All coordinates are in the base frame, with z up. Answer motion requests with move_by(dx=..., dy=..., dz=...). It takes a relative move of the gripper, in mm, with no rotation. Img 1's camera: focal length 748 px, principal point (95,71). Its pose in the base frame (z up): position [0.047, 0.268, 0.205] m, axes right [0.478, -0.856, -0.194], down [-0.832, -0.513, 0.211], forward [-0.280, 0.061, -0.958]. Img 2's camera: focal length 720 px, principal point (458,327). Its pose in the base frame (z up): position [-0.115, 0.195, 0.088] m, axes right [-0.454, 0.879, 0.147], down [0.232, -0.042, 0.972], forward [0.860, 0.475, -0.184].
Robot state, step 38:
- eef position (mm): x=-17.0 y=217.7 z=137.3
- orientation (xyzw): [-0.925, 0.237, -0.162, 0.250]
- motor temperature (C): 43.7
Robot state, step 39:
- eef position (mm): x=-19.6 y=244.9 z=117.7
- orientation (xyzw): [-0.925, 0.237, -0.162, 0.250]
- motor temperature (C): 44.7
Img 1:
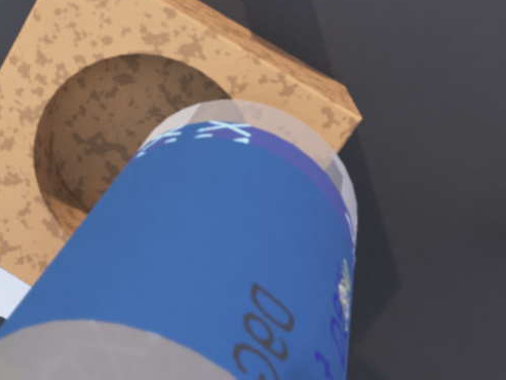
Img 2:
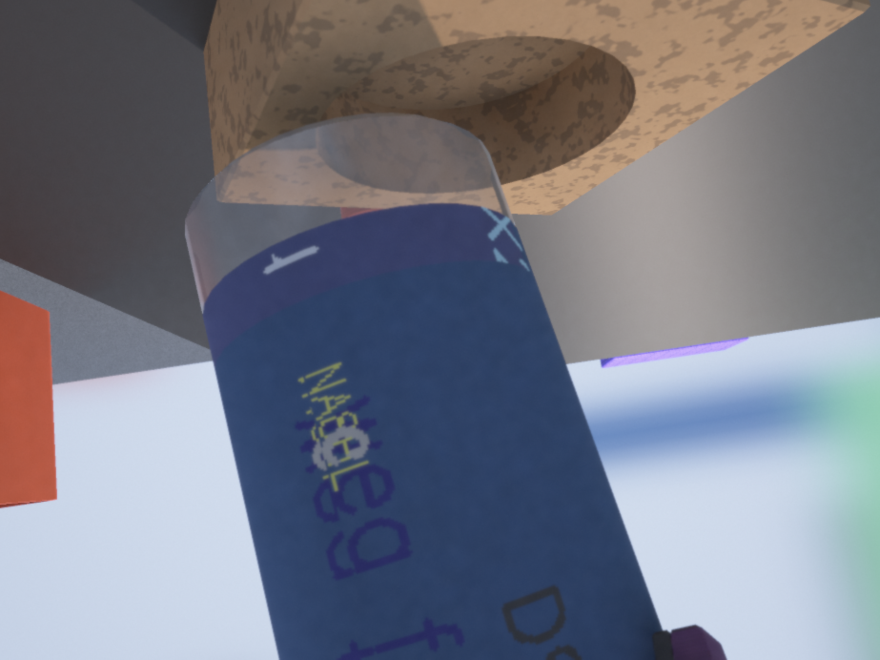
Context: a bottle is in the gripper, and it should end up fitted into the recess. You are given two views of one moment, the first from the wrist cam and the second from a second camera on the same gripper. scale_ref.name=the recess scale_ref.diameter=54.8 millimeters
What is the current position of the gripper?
x=-19.6 y=244.9 z=117.7

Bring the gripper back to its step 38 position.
move_by(dx=2.6, dy=-27.2, dz=19.6)

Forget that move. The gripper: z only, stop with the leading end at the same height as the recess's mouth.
move_by(dx=0.0, dy=0.0, dz=-10.5)

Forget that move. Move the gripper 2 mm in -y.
move_by(dx=0.0, dy=-2.0, dz=0.0)
